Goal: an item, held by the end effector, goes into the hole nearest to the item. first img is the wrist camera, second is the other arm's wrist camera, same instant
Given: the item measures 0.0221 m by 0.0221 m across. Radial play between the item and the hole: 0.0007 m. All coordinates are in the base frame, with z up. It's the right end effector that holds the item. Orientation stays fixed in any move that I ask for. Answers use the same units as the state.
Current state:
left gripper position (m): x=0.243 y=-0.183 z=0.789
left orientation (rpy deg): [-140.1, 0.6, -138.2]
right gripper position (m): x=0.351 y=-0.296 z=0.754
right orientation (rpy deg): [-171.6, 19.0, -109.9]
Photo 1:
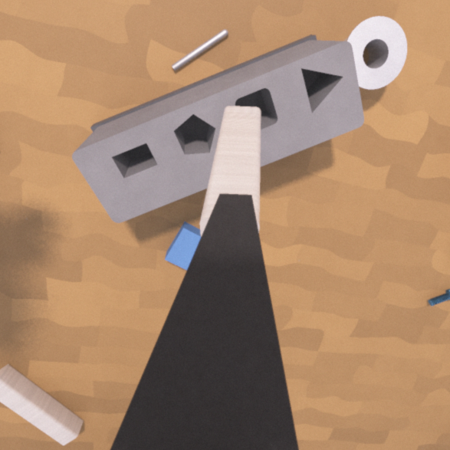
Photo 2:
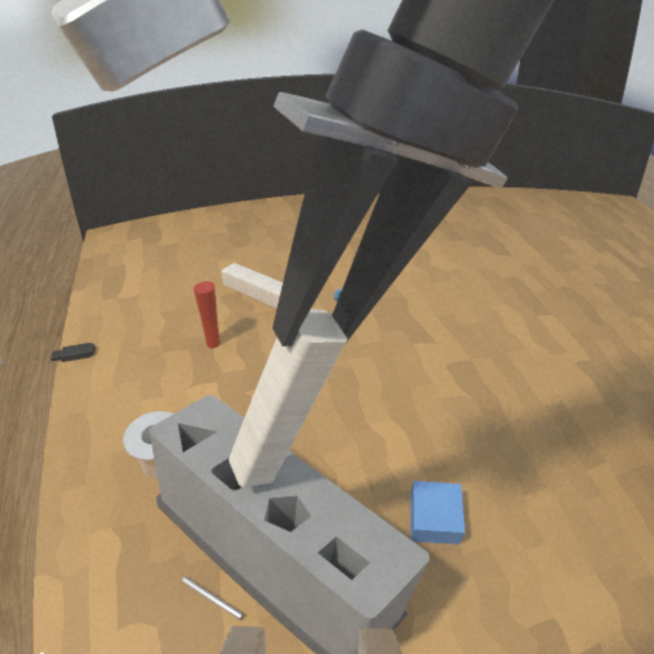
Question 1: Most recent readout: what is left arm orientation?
[-140.1, 0.6, -138.2]
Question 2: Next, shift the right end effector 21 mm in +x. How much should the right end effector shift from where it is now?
x=0.021 y=0.000 z=0.000
